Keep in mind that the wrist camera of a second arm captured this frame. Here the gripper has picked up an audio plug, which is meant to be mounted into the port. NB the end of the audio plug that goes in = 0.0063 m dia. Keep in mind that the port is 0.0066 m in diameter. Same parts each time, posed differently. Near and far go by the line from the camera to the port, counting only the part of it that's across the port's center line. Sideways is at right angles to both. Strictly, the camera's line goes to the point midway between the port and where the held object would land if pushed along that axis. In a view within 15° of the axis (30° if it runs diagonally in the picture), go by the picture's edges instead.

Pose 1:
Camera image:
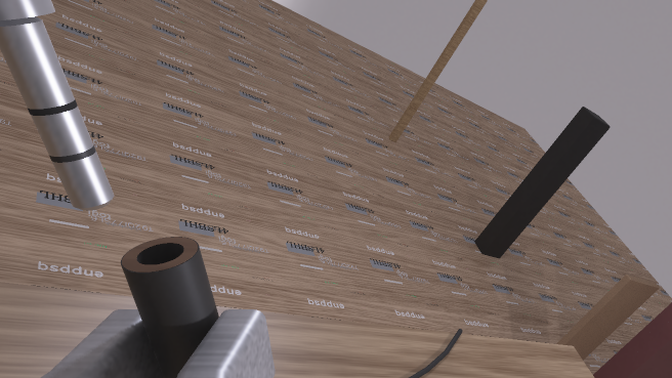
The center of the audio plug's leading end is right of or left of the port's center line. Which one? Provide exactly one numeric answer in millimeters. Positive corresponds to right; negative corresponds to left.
-6.3
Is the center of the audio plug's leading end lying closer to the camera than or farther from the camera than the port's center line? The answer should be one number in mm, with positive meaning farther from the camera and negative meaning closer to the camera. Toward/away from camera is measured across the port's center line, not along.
21.2
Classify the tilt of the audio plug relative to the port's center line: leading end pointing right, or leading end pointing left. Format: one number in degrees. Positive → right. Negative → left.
2
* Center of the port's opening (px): [160, 253]
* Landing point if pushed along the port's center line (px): [98, 213]

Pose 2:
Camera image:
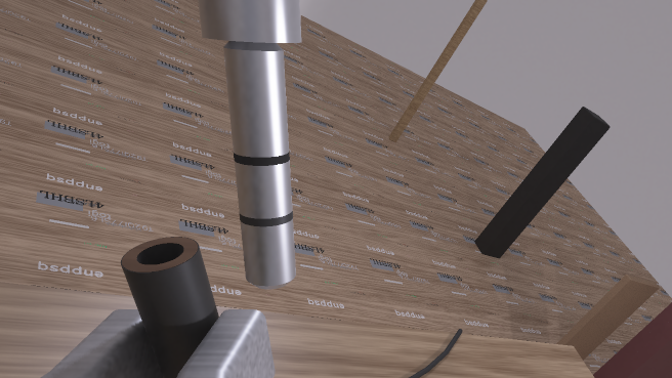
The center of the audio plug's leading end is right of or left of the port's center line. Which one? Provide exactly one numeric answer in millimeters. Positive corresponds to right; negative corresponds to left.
12.9
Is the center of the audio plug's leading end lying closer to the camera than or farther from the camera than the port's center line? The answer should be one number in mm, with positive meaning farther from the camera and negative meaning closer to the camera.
-18.7
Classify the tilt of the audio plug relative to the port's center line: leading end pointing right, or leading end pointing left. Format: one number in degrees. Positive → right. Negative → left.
-7
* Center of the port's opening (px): [160, 253]
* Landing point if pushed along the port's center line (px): [274, 293]

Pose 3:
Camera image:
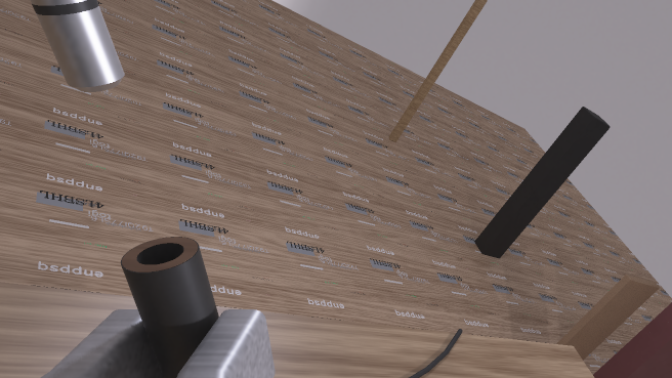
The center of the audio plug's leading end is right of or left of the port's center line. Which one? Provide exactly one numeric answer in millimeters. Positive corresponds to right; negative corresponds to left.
-0.6
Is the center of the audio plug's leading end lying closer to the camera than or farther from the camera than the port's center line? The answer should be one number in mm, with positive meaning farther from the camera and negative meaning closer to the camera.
-1.6
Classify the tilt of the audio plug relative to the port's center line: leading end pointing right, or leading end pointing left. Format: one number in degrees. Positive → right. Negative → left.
4
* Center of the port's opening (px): [160, 253]
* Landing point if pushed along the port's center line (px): [157, 259]

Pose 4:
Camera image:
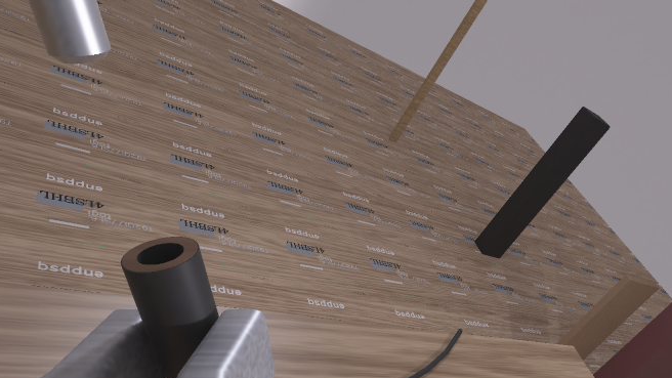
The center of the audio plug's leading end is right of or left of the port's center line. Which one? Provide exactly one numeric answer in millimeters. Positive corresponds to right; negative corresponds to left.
-1.4
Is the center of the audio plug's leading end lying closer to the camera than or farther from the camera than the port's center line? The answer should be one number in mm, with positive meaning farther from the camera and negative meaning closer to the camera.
-4.3
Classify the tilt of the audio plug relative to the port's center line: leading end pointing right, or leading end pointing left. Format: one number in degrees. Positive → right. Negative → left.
0
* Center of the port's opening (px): [160, 253]
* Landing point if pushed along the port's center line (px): [154, 269]

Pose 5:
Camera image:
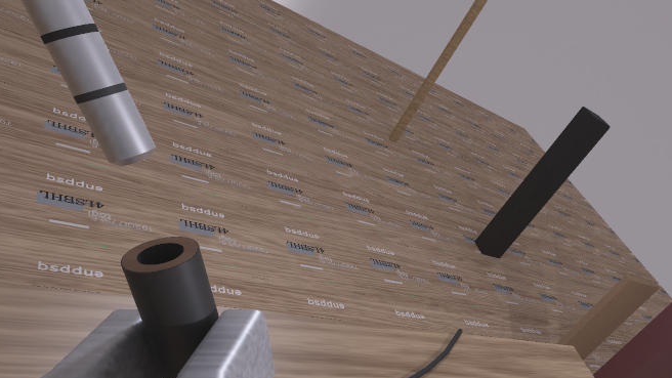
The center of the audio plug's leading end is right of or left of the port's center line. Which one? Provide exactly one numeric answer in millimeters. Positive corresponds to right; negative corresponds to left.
0.7
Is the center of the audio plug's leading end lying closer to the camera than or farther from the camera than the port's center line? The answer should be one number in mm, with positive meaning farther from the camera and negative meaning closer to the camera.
1.8
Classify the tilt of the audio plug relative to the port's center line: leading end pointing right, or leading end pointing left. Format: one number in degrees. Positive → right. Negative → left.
9
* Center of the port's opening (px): [160, 253]
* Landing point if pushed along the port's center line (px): [164, 247]

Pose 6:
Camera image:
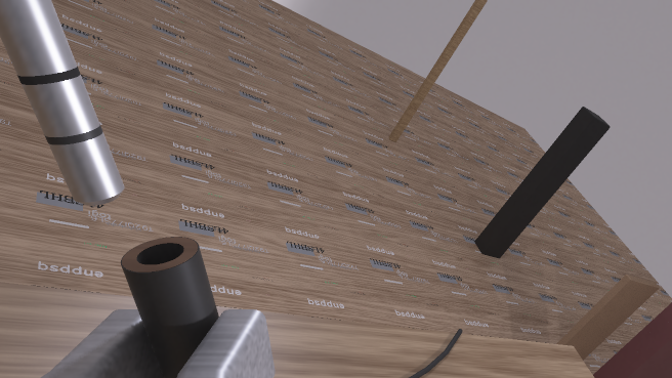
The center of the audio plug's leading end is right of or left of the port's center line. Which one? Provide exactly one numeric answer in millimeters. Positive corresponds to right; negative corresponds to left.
-4.8
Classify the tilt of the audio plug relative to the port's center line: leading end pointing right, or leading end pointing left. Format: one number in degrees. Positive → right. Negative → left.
2
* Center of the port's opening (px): [160, 253]
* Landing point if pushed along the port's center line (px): [124, 258]

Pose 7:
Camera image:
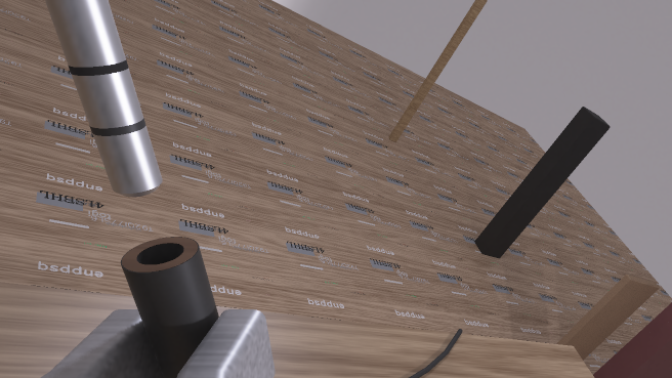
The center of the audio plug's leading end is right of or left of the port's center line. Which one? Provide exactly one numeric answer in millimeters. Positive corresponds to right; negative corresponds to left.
0.0
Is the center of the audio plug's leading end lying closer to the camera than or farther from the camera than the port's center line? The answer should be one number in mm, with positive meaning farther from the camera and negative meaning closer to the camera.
0.0
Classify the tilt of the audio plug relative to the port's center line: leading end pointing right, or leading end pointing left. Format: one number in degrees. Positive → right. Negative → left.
0
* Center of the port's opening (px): [160, 253]
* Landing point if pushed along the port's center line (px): [160, 253]

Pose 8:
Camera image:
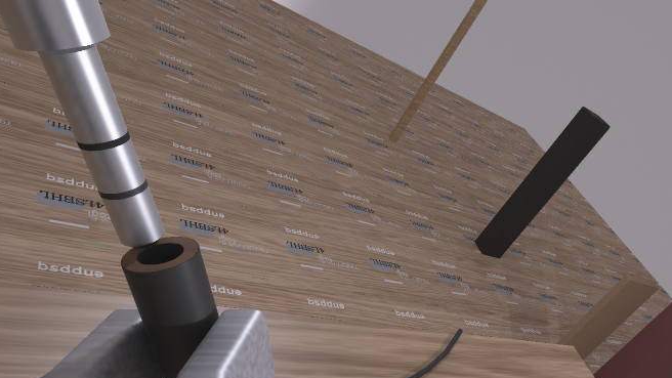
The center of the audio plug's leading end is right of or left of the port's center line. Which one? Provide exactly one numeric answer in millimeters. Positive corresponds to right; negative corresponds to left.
-1.5
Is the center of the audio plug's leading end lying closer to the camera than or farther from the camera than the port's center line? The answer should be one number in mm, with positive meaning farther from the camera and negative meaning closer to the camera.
5.2
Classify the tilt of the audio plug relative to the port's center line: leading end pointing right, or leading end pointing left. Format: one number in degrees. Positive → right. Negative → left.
3
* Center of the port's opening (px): [160, 253]
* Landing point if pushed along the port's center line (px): [145, 242]
